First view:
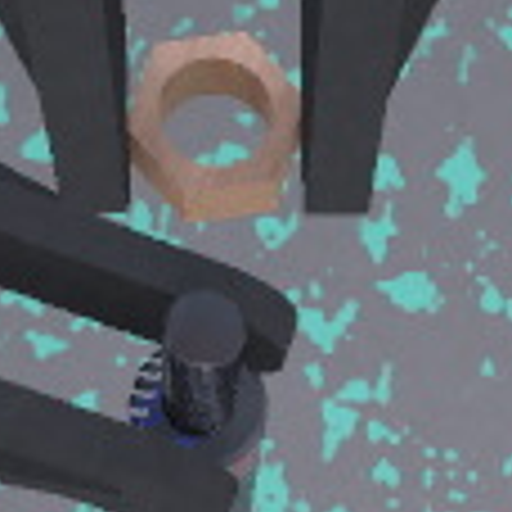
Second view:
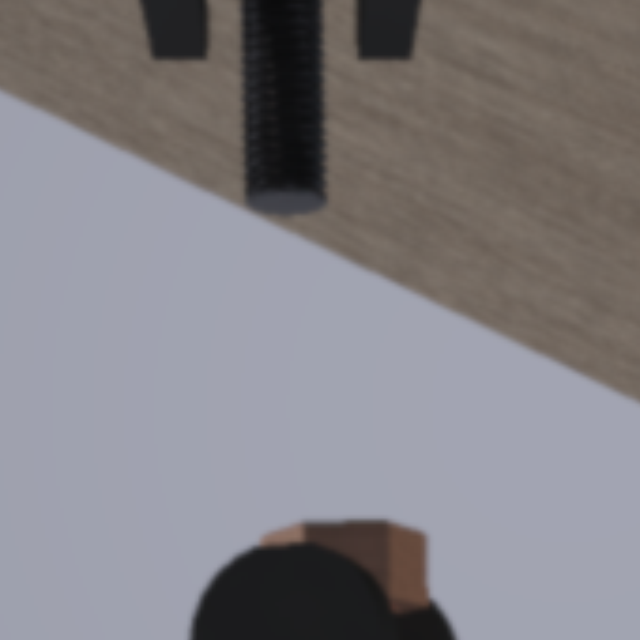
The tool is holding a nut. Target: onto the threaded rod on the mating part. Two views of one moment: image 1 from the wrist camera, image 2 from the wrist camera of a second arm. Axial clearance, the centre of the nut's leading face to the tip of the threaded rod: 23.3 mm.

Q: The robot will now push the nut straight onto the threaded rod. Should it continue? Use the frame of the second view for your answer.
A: No. Tilt the nut's tail end 2° away from the camera, pivoting on its leading end. Shift the nut 3 mm left and 1 mm away from the camera. Then slide it straight on.
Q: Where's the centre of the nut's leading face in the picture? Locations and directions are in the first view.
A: (215, 146)
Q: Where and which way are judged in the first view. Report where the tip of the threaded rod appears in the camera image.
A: (205, 328)
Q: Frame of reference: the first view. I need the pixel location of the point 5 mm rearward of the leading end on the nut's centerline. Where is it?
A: (215, 112)
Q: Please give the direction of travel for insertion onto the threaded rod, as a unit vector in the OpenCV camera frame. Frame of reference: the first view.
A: [-0.17, 0.19, 0.97]
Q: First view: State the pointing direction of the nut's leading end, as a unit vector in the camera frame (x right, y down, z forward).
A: [-0.13, 0.19, 0.97]
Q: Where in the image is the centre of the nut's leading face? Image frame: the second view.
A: (344, 532)
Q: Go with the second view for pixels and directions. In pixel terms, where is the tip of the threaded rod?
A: (286, 204)
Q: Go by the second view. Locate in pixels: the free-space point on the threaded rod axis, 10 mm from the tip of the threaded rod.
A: (289, 344)
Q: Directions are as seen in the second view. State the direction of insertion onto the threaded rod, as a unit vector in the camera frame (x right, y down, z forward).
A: [-0.05, -0.98, 0.20]
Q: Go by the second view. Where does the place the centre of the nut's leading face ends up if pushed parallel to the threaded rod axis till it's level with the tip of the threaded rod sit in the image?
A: (335, 198)
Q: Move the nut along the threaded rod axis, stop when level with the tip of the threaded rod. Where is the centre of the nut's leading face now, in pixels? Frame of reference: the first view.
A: (205, 280)
